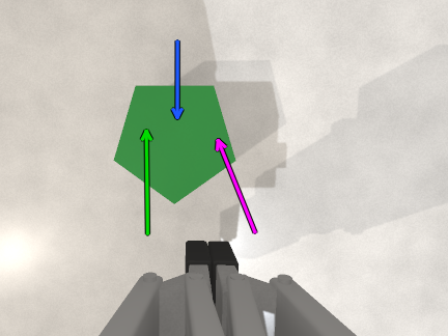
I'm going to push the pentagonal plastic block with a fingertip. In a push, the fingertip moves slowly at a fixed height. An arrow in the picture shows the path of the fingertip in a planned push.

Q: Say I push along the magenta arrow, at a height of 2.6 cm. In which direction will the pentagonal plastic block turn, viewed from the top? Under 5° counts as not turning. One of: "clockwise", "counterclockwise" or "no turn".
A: counterclockwise
